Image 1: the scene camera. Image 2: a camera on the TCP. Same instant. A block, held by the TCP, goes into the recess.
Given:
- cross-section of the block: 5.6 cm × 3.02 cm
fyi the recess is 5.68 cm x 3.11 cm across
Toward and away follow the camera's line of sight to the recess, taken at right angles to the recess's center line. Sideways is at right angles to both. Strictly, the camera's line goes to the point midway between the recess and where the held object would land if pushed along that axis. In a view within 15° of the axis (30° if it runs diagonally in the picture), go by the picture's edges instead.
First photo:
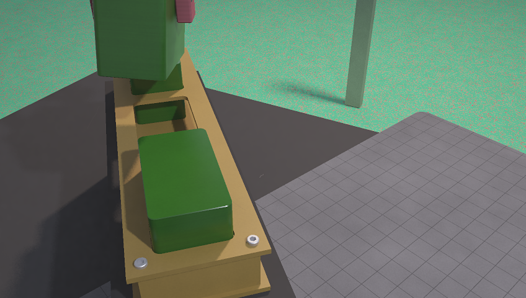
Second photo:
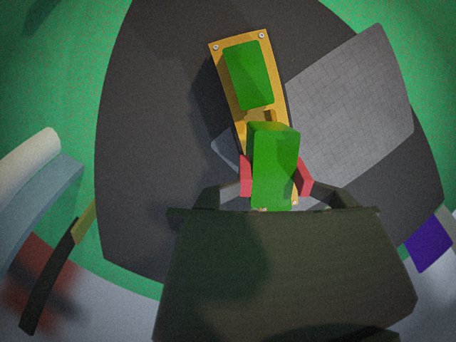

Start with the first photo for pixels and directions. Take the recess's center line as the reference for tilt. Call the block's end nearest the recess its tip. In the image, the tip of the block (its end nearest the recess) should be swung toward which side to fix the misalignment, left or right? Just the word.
right

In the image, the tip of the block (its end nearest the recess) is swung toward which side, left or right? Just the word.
left

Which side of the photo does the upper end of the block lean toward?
The right.

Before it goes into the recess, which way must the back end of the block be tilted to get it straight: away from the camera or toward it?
The back end must be tilted 7° toward the camera.

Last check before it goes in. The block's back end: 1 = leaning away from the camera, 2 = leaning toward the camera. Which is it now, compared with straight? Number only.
1

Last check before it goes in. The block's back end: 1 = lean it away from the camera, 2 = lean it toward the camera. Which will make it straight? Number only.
2

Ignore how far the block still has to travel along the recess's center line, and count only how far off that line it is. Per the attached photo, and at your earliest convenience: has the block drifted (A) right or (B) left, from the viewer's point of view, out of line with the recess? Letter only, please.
B
